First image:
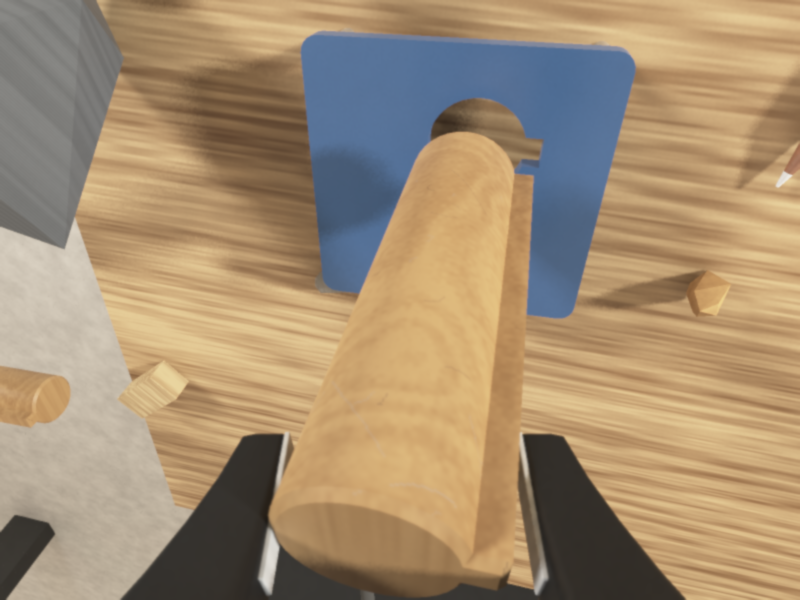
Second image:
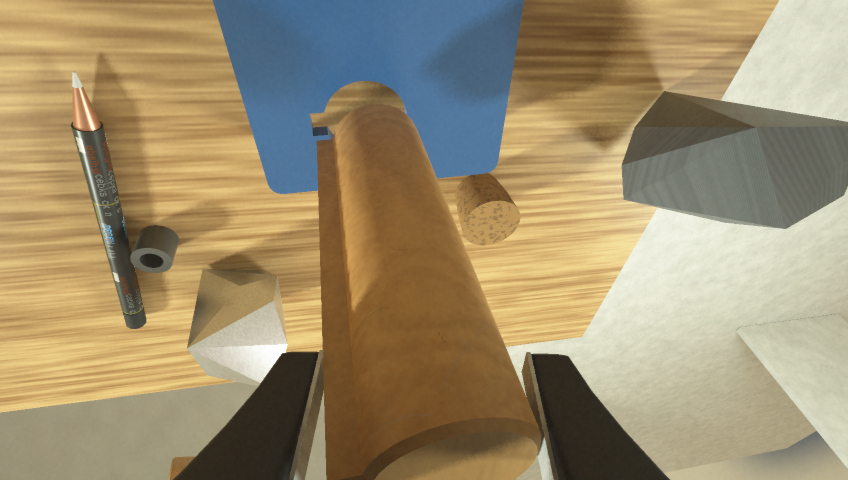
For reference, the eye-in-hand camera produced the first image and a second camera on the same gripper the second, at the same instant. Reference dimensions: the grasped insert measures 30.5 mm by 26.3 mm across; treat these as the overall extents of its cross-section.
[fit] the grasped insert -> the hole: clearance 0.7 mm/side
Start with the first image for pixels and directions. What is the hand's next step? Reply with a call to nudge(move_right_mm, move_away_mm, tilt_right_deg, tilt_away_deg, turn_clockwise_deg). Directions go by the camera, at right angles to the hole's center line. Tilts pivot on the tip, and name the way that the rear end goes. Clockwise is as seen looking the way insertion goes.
nudge(1.4, -1.9, 0, -4, 0)
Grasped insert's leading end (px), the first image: (463, 178)
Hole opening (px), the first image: (475, 148)
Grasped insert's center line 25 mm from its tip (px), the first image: (449, 232)
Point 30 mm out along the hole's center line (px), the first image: (465, 195)
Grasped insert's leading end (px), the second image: (376, 143)
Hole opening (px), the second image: (366, 120)
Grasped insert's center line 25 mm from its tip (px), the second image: (387, 189)
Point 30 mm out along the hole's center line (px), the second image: (375, 173)
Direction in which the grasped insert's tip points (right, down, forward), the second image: [-0.20, -0.64, 0.74]
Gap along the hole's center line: 17 mm
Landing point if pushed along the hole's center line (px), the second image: (370, 115)
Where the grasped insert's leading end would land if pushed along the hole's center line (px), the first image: (469, 153)

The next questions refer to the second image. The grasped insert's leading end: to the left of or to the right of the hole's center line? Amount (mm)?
2 mm right

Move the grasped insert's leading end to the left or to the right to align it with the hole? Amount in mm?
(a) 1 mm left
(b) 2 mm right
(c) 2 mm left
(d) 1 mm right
c
